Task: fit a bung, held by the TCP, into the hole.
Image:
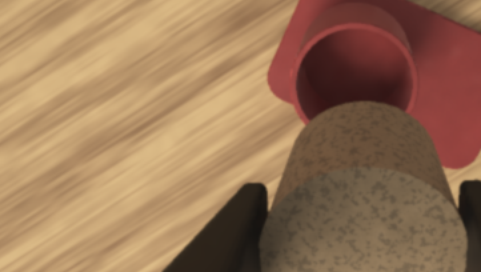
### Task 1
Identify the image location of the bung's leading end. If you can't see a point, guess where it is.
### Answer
(363, 167)
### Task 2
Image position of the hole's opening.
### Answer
(354, 85)
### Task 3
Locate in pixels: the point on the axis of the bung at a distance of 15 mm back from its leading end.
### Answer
(363, 222)
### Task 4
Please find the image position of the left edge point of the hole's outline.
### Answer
(295, 86)
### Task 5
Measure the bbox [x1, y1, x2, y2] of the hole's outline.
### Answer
[295, 28, 412, 140]
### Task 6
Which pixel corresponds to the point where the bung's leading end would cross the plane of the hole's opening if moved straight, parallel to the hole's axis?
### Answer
(361, 91)
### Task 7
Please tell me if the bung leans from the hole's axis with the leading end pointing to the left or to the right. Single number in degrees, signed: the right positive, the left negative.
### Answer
1
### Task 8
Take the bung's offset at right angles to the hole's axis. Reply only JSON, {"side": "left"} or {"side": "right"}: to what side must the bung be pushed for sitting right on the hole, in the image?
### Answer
{"side": "left"}
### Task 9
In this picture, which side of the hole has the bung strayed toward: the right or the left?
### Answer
It has strayed toward the right.
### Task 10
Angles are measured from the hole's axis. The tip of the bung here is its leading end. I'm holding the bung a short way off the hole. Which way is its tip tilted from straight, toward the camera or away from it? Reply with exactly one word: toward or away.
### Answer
toward
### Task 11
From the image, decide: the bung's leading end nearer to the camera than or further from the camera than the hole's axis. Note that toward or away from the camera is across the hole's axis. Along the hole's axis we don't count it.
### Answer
further
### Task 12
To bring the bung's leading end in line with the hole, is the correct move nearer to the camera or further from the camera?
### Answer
nearer
